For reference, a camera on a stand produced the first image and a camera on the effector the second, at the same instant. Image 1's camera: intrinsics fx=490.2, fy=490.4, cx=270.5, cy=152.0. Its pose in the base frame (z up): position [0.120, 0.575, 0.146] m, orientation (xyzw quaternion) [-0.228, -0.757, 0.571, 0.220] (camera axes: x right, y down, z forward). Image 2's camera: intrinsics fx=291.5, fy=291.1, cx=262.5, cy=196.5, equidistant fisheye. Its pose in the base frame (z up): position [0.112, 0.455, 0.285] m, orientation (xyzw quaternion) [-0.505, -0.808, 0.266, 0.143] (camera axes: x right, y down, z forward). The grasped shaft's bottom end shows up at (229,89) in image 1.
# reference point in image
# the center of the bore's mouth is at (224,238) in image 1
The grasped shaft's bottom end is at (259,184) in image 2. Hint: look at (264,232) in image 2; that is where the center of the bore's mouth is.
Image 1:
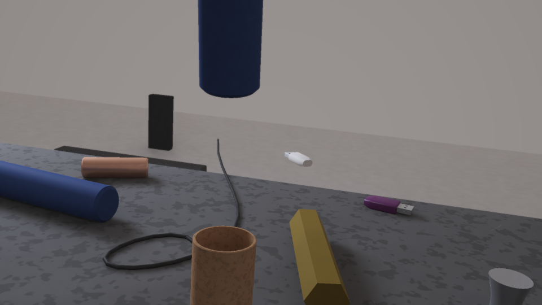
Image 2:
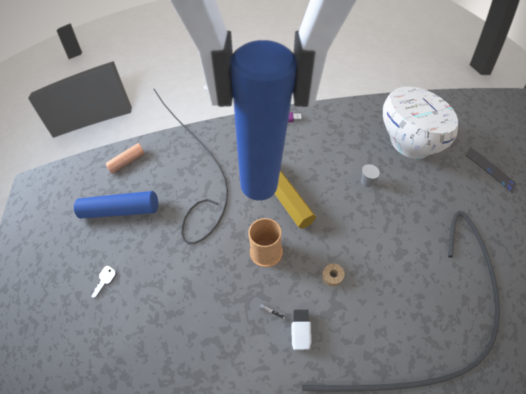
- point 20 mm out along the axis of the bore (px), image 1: (226,199)
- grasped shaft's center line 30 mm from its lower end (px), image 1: (230,21)
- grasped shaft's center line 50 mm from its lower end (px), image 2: (260,145)
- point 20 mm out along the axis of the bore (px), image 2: (264,221)
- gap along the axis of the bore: 72 mm
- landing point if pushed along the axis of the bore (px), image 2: (262,231)
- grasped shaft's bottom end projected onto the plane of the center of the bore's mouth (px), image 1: (222,236)
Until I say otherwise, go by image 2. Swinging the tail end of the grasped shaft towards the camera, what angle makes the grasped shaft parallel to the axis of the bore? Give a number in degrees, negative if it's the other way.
-10.9
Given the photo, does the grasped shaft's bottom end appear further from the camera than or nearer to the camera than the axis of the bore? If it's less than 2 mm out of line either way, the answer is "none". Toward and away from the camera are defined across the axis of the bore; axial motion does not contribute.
none
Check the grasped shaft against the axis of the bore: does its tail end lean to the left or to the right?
right
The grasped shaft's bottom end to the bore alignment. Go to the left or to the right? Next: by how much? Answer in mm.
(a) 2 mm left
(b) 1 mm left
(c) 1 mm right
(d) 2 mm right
d
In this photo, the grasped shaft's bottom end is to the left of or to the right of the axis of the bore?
left
